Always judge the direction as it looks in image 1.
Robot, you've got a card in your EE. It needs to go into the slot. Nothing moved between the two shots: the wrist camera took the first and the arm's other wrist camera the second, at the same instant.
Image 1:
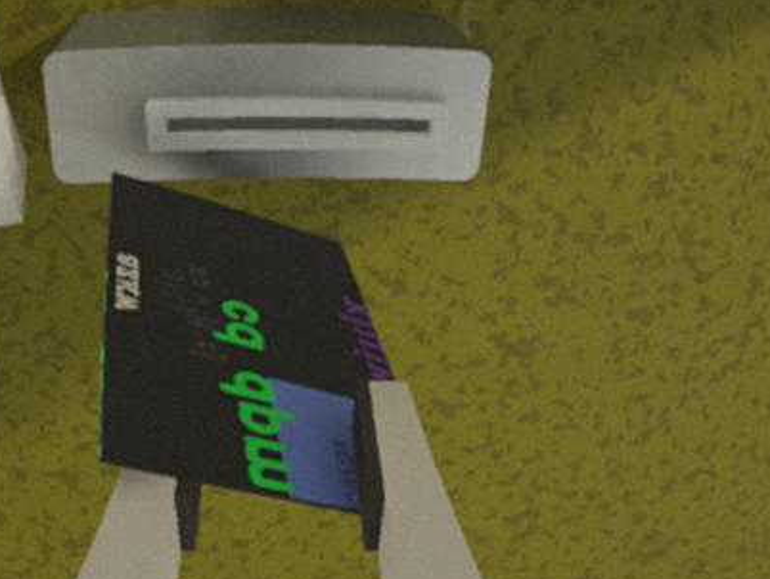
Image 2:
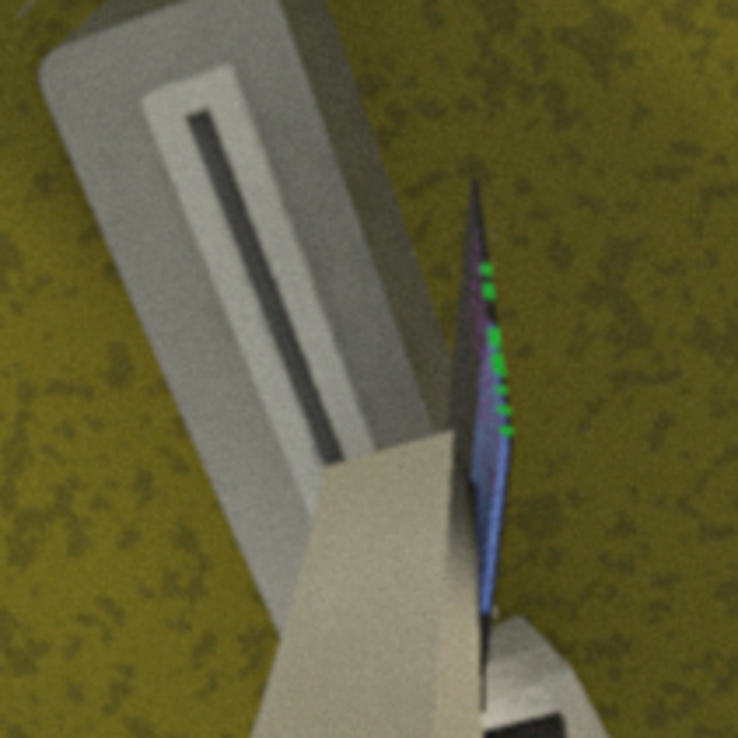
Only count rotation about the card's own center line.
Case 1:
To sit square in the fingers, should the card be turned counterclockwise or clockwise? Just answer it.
Counterclockwise
